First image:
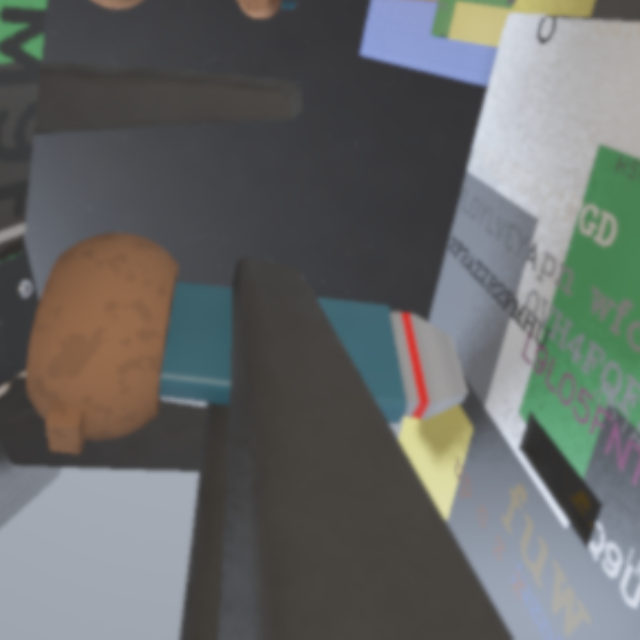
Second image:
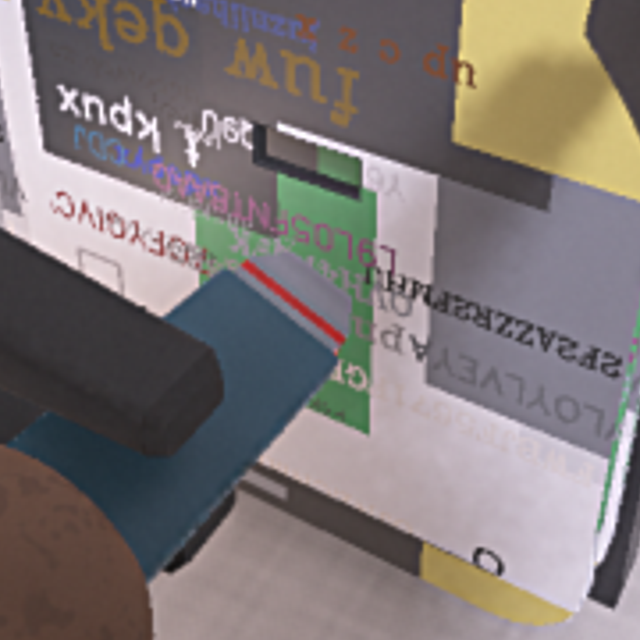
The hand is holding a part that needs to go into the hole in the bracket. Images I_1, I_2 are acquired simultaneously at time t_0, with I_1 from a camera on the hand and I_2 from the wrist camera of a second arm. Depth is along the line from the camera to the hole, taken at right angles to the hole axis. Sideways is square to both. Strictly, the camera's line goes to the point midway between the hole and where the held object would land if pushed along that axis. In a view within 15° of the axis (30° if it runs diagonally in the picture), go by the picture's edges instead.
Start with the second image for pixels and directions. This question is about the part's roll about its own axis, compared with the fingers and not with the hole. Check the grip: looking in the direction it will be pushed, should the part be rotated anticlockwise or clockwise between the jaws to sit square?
It should be rotated anticlockwise between the jaws.
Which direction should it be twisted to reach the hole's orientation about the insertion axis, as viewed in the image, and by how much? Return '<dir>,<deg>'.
counterclockwise,23.9
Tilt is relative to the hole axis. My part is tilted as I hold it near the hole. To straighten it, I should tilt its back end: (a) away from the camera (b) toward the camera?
a
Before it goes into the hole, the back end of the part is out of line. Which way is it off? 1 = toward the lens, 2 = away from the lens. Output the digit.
1
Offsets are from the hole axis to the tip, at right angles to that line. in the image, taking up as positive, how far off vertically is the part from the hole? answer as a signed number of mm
-12 mm
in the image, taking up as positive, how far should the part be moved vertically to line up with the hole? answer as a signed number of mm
+12 mm
